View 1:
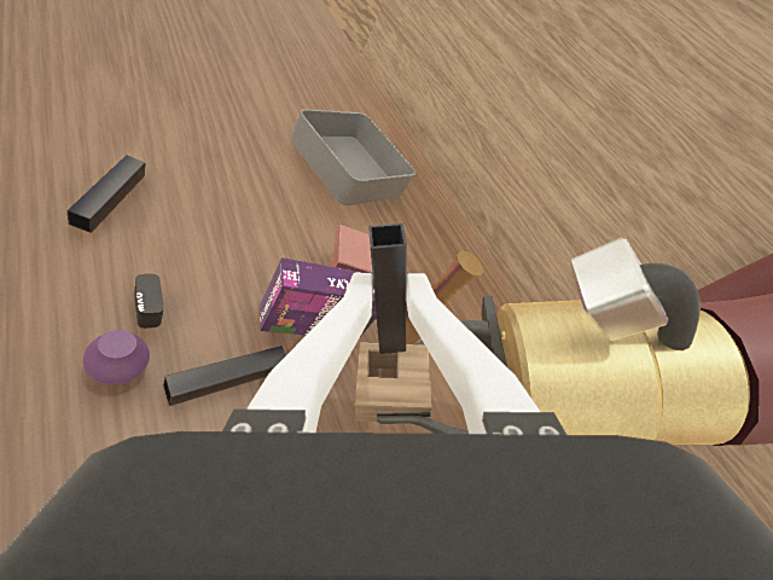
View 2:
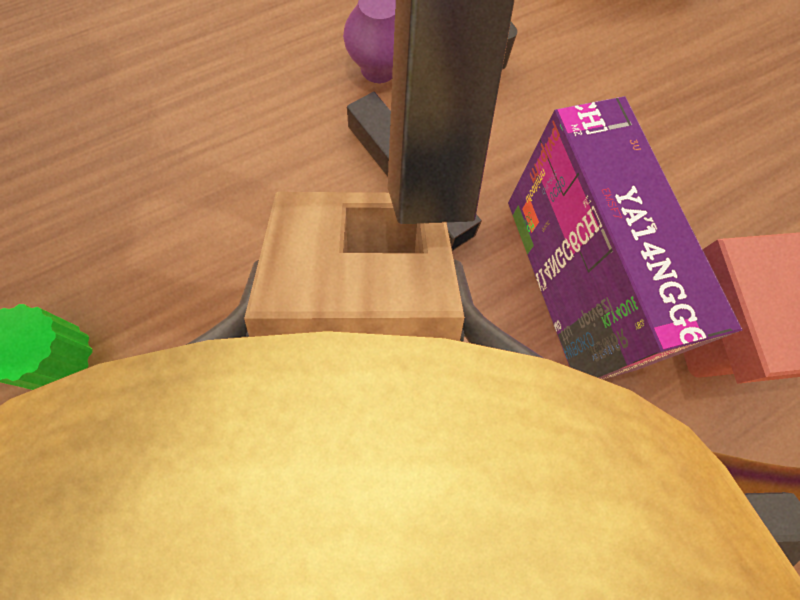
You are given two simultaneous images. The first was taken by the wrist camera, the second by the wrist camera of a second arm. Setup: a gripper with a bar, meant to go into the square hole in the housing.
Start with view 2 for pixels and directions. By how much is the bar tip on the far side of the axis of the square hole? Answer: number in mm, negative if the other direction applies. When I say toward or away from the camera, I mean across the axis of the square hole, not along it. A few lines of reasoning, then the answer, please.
View 2: tip at (429, 202), square hole at (382, 226)
View 1: tip at (391, 341), square hole at (383, 363)
Let g be the gap along the axis, d the offset away from view 2's camera, and s the offset to the right in view 2
s ≈ 9.3 mm
In view 2 it looks 4.9 mm out along the axis: 0.81 g + 0.59 d - 0.03 s = 4.9
In view 1 it looks 4.1 mm across the axis (right is positive): -1.0 d + 0.07 s = 4.1
Solving: g = 8.9 mm, d = -3.4 mm
=> -3.4
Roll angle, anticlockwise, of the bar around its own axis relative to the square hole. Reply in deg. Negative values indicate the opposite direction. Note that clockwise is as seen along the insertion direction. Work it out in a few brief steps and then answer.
Across its tip, its midline runs from (392, 203) to (466, 201)
Matched to the square hole, that would run from (391, 201) to (467, 203)
So it's rolled about 6° anticlockwise
=> 6
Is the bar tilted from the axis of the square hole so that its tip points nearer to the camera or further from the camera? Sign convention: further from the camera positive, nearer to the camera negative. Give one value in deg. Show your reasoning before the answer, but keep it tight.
If it were straight, the bar would be seen about 57° from end-on
It's seen about 61° from end-on
Its rear end leans 61 - 57 = 4° further from the camera, so its tip points nearer to the camera
=> -4
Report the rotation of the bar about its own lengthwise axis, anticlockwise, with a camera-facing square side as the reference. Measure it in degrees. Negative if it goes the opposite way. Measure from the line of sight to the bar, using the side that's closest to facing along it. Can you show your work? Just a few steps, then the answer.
Across its tip, its midline runs from (392, 203) to (466, 201)
Square to the camera, that would run from (392, 198) to (467, 206)
So it's rolled about 15° anticlockwise
=> 15
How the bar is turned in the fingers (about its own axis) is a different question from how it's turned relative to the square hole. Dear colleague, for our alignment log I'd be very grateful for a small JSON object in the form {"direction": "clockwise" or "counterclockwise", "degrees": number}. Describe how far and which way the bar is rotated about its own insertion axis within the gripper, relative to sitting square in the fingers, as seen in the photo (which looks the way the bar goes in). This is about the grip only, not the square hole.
{"direction": "counterclockwise", "degrees": 5}
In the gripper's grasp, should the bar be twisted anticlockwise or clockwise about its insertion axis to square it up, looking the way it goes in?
Clockwise
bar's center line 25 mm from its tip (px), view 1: (390, 313)
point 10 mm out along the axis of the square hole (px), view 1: (383, 354)
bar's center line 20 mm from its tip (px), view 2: (440, 98)
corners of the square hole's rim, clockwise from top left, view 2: (345, 204), (418, 205), (424, 251), (342, 250)
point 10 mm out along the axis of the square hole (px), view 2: (383, 185)
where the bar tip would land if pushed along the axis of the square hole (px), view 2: (426, 238)
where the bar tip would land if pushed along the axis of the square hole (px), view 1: (391, 350)
